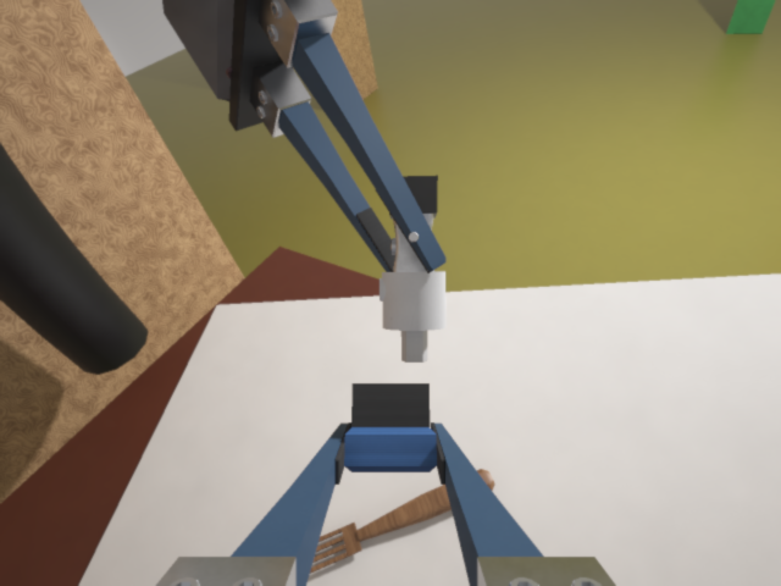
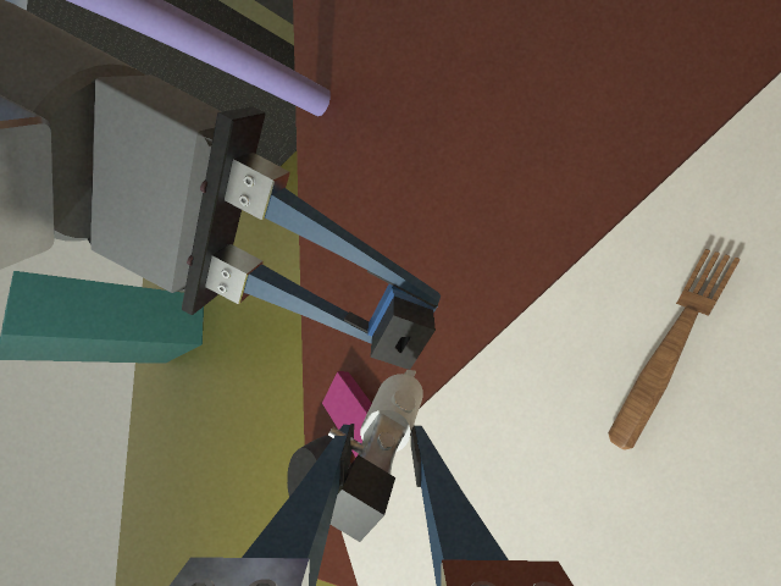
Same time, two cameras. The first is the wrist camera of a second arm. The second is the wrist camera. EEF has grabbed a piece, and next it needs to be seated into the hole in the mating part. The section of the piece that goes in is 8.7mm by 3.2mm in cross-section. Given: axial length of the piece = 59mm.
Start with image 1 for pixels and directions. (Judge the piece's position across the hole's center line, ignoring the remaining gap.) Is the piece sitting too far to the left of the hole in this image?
No
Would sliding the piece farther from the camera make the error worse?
Yes
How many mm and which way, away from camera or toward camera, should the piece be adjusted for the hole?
5.9 mm toward the camera.
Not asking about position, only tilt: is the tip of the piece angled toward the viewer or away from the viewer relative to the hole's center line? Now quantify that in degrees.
away, 17°
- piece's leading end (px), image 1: (414, 361)
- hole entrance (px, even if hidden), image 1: (391, 384)
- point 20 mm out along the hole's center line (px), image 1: (391, 320)
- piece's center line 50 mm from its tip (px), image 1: (412, 207)
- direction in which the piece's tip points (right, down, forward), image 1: [0.01, 1.00, 0.04]
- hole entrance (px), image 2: (402, 344)
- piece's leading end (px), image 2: (407, 376)
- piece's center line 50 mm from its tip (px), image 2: (362, 488)
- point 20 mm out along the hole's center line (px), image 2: (402, 384)
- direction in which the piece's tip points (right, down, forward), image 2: [0.27, -0.44, 0.86]
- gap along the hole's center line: 7.4 mm
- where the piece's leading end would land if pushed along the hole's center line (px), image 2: (407, 362)
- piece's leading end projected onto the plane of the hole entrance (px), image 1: (414, 384)
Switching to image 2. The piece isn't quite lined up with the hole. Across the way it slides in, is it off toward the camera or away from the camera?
away
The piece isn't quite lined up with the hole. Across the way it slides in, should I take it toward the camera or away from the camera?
toward
